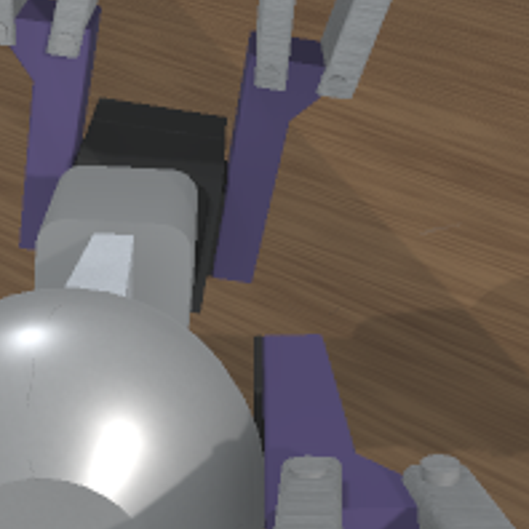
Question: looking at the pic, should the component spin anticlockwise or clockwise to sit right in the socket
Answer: clockwise

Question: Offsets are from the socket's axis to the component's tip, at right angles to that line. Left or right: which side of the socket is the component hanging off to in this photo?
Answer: left

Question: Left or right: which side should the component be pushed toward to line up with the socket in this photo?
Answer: right

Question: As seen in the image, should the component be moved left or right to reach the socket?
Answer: Right

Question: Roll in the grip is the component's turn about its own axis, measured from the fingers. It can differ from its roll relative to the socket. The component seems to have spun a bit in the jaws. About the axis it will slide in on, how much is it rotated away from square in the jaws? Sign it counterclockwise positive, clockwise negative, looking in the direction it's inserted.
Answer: -4°

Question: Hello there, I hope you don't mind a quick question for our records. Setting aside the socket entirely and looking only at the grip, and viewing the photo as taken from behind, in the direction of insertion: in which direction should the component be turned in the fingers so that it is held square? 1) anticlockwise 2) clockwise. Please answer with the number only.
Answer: 1

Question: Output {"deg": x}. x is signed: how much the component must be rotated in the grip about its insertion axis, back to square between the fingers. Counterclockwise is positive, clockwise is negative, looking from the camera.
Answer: {"deg": 4}

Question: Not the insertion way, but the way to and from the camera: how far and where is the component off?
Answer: 14.1 mm too close to the camera

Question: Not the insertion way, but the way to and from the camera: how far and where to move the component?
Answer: 14.1 mm farther from the camera
